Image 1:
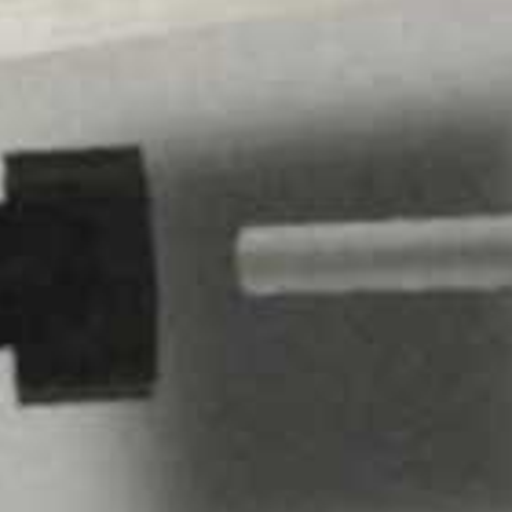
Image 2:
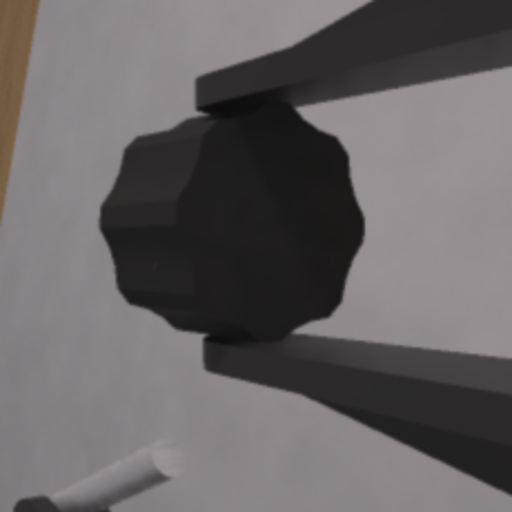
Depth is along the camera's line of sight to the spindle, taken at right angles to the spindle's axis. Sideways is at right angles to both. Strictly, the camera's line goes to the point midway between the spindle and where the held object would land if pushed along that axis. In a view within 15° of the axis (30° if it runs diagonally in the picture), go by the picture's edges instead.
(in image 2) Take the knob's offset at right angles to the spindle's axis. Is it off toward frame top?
Yes
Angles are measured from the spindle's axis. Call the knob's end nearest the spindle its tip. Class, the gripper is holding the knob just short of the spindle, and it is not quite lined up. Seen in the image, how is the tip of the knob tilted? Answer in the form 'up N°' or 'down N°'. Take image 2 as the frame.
up 26°
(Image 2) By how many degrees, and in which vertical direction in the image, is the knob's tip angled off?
26° up
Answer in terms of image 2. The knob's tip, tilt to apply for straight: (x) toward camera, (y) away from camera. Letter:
x
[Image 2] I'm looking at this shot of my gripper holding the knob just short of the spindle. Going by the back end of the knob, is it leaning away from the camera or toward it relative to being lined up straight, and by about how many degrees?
Toward the camera, 13°
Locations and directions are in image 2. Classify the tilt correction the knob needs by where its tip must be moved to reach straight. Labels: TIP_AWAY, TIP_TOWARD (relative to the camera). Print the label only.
TIP_TOWARD
